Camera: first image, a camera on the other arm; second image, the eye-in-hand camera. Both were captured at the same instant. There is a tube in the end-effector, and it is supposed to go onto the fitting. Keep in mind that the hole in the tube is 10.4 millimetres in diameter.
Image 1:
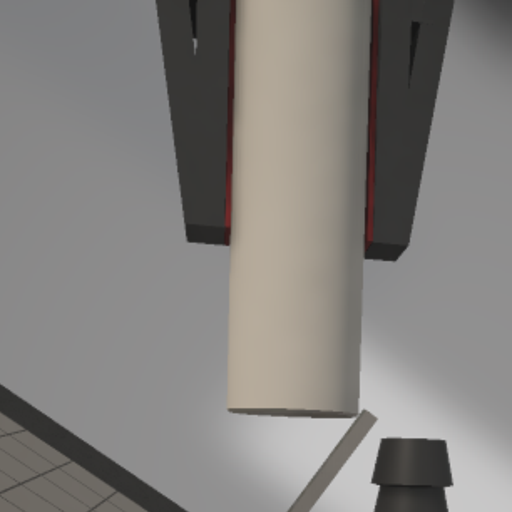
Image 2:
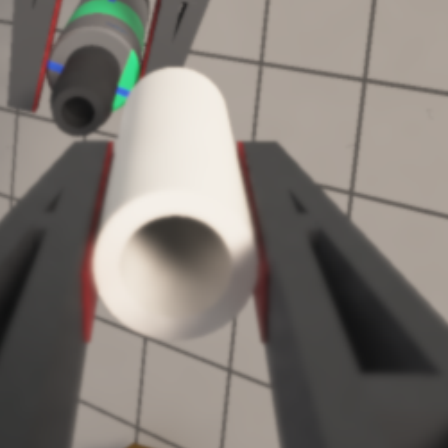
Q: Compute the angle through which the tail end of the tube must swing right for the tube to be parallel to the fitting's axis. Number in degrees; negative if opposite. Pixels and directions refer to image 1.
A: 0

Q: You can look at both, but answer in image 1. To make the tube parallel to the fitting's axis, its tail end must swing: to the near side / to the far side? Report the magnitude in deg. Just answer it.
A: far side, 1°

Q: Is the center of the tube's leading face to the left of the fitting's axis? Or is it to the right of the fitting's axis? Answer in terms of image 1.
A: left

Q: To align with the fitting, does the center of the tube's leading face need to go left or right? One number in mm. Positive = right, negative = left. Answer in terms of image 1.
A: 14
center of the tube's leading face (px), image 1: (293, 414)
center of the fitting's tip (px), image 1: (413, 439)
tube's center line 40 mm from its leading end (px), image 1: (302, 59)
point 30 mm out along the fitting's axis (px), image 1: (421, 186)
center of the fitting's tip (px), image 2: (77, 112)
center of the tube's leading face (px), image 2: (174, 117)
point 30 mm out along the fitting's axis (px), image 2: (49, 192)
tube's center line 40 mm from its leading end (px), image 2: (175, 233)
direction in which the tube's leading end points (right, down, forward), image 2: [0.01, -0.22, 0.97]
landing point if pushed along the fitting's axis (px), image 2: (174, 112)
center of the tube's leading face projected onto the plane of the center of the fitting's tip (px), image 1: (293, 434)
